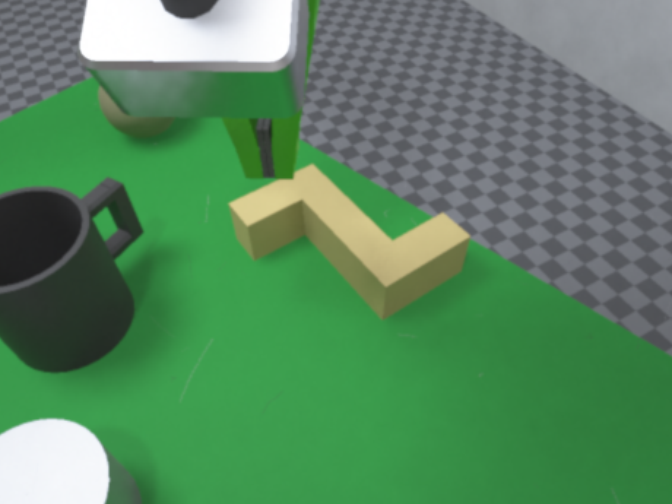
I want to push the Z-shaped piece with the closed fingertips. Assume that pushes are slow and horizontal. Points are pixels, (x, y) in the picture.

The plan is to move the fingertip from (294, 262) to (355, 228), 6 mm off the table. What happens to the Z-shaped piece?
It slides, and turns clockwise by about 30° (seen from above).

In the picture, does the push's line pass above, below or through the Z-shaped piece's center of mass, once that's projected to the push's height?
Above it

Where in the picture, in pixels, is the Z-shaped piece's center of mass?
(345, 237)

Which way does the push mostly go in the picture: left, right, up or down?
right
